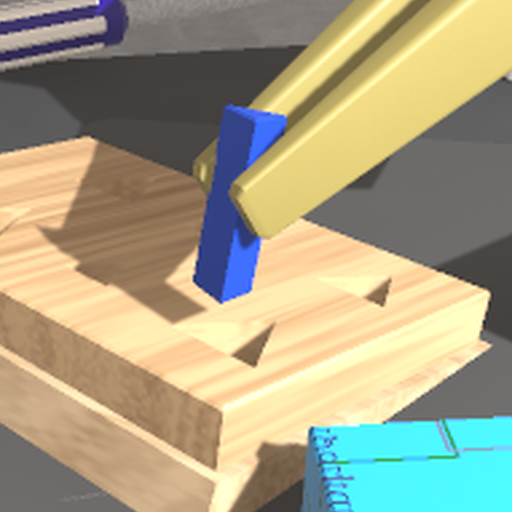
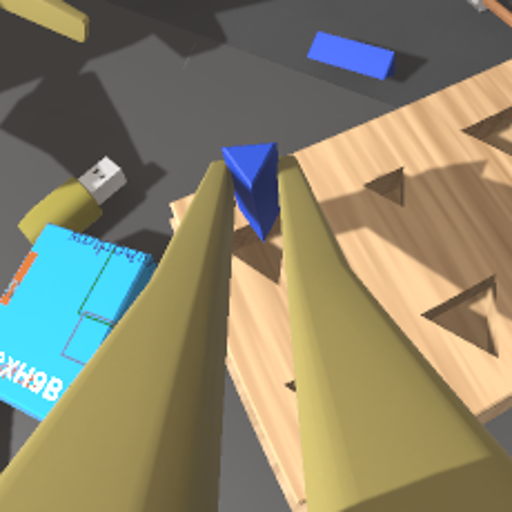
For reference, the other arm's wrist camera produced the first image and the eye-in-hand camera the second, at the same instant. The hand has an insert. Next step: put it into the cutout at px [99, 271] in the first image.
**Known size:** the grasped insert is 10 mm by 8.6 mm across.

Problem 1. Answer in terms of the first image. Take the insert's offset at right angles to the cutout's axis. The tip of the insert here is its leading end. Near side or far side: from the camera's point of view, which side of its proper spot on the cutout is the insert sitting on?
Near side
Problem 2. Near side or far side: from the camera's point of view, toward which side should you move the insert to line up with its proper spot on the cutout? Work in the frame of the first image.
Far side
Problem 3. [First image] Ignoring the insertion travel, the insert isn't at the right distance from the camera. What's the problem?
It's too close to the camera.
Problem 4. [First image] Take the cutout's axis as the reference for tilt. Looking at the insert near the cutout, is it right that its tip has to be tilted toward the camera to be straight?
No
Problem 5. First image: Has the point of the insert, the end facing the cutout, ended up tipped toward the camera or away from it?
Toward the camera
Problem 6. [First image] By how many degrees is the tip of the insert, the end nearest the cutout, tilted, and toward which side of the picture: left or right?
4.5° to the left
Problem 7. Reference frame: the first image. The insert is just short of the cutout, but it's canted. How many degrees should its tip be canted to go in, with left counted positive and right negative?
-4.5°
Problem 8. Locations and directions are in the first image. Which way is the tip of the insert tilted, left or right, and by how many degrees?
Left, 4.5 degrees
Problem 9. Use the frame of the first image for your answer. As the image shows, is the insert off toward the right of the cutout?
Yes
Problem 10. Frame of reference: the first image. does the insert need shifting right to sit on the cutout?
no
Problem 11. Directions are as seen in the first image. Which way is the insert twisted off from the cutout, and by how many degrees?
Clockwise, 19.2°
